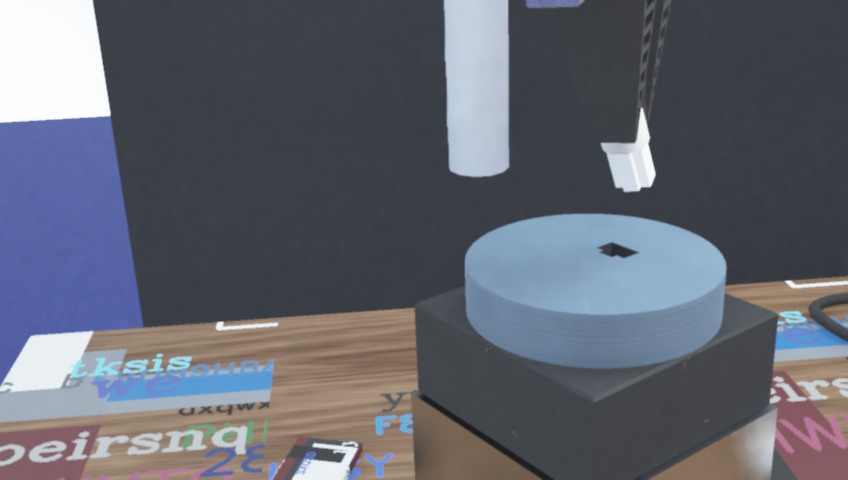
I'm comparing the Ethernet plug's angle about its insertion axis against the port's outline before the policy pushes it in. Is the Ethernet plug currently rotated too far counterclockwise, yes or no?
Yes.
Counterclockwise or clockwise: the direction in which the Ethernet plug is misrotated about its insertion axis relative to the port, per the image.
counterclockwise
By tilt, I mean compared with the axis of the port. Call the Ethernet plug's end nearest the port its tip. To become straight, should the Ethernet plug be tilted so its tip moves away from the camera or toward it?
It should be tilted so its tip moves toward the camera.
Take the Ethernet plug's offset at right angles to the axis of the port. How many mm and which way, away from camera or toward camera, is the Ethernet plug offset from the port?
5 mm away from the camera.
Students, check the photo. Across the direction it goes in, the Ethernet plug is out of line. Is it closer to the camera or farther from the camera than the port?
Farther
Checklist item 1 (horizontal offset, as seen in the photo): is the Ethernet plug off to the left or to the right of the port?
Right
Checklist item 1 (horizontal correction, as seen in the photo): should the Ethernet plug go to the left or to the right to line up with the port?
Left
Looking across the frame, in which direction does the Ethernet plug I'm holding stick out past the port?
To the right.
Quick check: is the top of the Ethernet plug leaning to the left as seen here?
Yes.
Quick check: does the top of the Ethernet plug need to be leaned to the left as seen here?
No.
